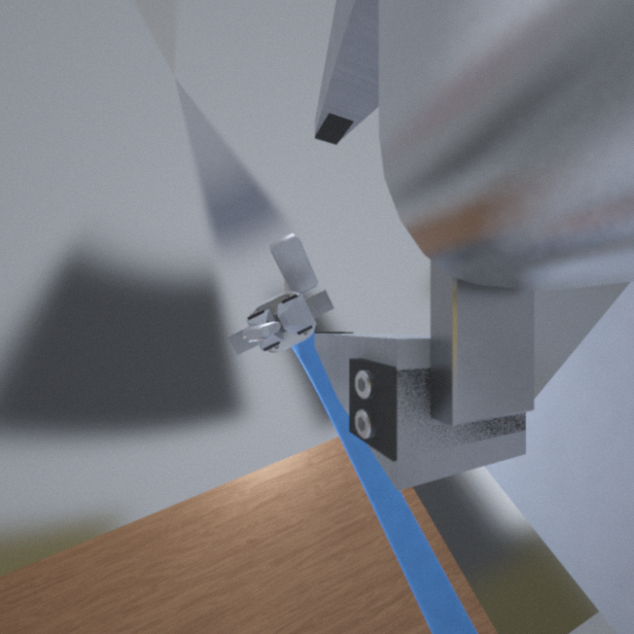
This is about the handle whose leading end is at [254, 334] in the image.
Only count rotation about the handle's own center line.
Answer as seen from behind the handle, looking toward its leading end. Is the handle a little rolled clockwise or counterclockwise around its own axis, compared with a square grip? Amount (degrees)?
Counterclockwise, 17 degrees
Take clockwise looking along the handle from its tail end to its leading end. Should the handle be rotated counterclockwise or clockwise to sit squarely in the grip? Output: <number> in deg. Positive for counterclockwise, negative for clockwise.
-17
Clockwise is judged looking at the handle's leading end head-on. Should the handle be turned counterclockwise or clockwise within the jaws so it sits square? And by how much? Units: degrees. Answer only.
Counterclockwise, 17 degrees
